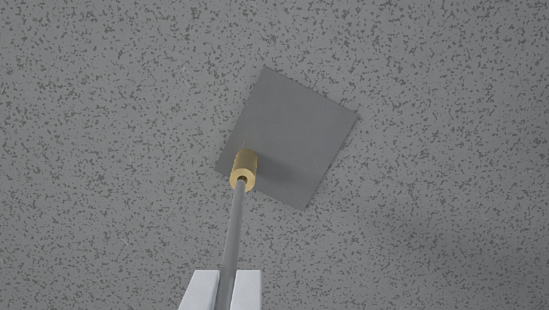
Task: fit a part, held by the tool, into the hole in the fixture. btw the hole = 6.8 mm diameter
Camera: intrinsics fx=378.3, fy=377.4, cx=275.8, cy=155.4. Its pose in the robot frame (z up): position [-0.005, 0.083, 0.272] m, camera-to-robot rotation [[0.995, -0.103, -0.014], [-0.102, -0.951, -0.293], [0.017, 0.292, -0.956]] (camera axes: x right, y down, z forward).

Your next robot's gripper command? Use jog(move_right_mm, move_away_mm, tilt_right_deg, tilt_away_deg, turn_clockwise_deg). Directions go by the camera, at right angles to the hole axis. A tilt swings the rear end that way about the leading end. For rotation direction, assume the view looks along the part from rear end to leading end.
jog(0.6, 2.7, -1, -2, 0)
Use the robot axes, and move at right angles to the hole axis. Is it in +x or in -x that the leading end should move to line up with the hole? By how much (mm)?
0 mm
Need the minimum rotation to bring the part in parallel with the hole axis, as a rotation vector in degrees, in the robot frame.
[-2, -1, 0]
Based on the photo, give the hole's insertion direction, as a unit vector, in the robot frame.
[0.00, 0.00, -1.00]
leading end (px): (240, 184)
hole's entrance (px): (242, 180)
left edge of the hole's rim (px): (237, 179)
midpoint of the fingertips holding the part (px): (228, 282)
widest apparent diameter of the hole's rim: 11 px
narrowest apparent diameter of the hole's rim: 10 px
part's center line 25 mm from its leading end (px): (238, 202)
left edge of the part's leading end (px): (235, 183)
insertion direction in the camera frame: [-0.02, -0.29, 0.96]
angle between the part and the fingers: 4.0°
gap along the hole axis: 13 mm
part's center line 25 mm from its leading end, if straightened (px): (237, 201)
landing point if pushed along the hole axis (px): (242, 176)
